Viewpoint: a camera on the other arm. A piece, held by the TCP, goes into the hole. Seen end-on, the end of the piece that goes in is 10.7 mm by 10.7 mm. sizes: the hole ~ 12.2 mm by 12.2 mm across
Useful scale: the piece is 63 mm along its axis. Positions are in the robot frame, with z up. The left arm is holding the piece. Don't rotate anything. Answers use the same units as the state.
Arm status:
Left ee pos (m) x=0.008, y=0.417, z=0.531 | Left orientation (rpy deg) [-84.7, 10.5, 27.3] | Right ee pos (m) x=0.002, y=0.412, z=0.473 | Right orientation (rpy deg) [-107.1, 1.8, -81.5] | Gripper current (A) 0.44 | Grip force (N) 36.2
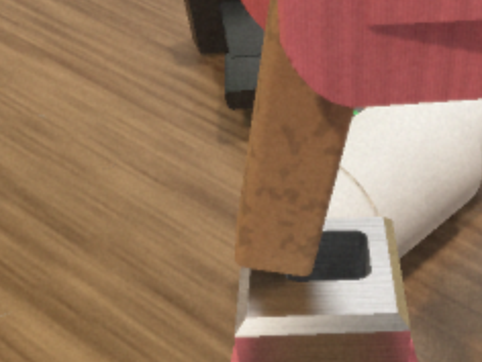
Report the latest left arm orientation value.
[-84.7, 10.5, 27.3]
